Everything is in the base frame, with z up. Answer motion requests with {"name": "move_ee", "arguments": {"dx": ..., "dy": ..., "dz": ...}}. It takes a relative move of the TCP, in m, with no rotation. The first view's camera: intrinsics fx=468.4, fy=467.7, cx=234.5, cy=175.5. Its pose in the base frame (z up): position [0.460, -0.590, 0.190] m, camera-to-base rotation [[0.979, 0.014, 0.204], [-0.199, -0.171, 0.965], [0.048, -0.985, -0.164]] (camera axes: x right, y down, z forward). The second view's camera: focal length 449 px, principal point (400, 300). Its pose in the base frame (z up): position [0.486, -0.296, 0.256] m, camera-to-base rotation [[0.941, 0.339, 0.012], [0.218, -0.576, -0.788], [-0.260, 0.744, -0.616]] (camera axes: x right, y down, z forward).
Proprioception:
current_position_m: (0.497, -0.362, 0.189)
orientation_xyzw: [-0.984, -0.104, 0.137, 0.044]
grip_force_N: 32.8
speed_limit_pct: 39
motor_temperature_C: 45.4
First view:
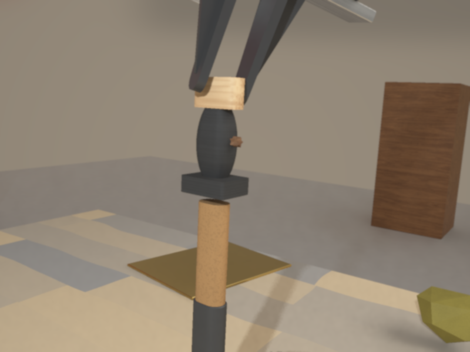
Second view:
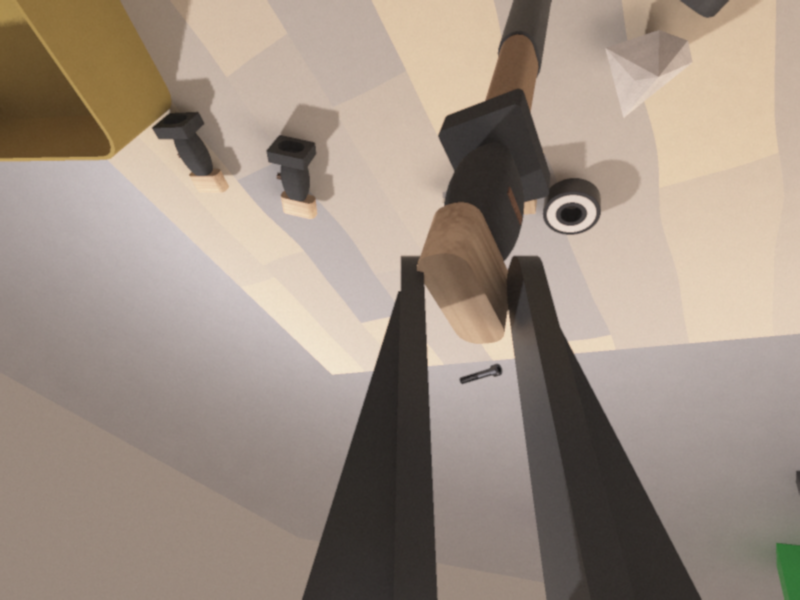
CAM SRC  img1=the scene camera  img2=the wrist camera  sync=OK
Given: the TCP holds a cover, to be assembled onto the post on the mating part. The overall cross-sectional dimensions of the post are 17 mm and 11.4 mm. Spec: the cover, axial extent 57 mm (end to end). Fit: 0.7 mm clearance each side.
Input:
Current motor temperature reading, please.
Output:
45.4 C
